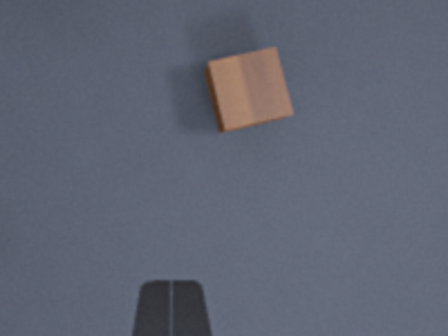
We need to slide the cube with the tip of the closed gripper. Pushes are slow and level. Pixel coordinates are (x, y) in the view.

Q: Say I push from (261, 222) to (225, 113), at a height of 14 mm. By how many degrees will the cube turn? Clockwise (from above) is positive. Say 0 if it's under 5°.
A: 19
